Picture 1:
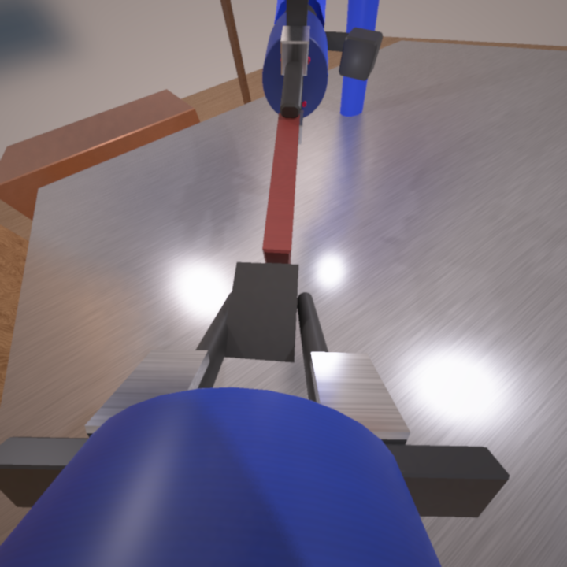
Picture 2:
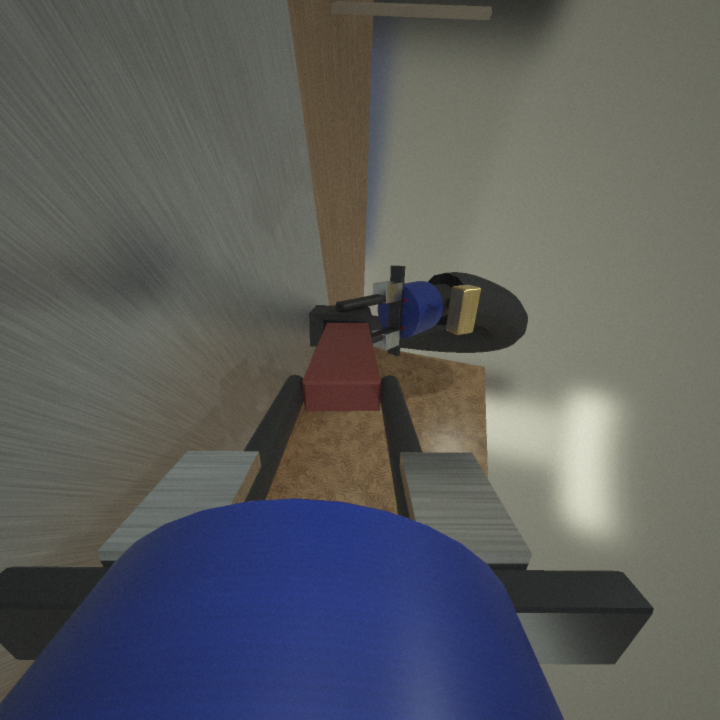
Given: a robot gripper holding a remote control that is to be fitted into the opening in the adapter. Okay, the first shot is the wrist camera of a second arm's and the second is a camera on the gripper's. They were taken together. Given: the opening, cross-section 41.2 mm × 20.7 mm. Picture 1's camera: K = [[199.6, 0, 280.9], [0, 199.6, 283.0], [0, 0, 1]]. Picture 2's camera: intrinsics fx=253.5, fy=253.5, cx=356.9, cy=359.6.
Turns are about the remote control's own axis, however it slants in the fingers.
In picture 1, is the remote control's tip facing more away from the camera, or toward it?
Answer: Toward
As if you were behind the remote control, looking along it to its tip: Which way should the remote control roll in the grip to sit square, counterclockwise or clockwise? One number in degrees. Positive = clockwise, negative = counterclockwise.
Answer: 0
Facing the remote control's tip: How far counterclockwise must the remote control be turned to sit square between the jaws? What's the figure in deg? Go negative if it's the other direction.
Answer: 0
